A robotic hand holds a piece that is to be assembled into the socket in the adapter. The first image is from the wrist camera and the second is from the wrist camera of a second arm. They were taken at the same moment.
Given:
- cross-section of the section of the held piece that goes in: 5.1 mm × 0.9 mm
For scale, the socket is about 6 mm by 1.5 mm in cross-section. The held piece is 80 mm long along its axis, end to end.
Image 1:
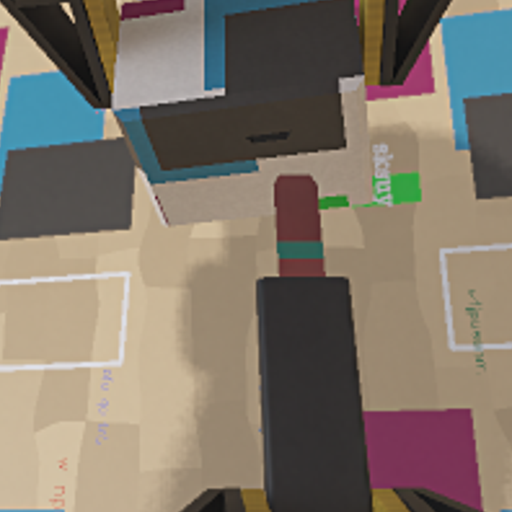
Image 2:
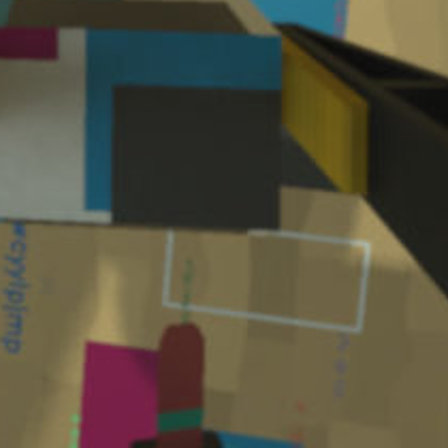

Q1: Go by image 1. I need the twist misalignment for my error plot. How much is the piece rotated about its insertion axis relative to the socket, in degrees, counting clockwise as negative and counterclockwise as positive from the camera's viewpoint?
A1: -12°
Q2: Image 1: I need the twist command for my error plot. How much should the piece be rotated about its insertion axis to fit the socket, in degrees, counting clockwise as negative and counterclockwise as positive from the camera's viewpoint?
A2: 12°
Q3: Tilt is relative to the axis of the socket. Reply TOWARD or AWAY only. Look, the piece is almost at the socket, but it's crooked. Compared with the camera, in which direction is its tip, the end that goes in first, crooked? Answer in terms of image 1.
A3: TOWARD
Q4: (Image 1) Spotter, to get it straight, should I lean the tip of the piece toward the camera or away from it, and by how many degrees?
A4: Away from the camera, 4°
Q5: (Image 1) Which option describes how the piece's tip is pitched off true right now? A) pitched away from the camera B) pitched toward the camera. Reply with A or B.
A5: B
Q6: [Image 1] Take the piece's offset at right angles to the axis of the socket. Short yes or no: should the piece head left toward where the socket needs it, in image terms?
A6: Yes
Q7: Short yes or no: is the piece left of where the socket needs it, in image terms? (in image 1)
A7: No
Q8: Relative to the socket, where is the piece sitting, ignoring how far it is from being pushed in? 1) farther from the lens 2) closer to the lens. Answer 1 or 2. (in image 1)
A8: 2
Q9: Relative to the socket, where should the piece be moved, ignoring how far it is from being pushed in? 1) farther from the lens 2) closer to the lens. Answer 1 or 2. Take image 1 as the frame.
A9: 1
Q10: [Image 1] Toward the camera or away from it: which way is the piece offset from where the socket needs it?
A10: Toward
